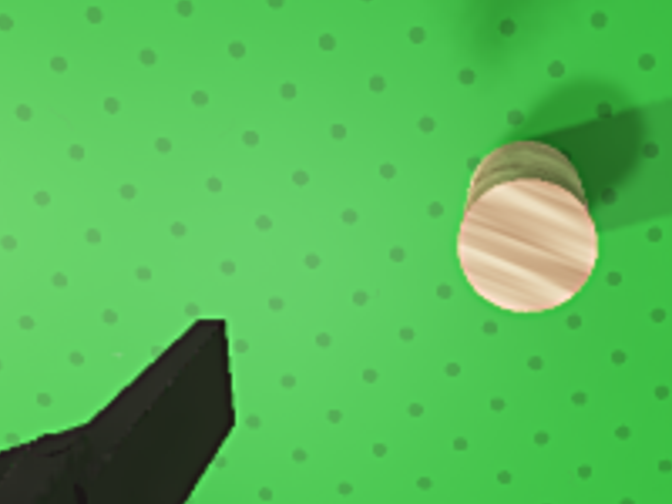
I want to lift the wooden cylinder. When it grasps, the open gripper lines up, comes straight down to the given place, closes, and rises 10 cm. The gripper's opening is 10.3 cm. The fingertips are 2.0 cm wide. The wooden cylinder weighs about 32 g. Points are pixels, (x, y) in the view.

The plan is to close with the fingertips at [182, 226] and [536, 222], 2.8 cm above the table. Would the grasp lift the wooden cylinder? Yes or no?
No
